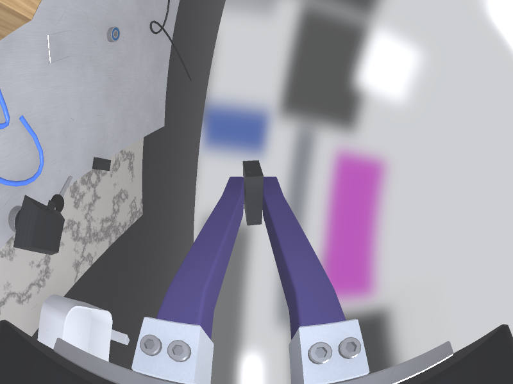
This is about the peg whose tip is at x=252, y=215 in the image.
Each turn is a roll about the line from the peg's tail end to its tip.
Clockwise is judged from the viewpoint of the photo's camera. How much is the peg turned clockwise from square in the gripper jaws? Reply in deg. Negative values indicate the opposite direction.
-8
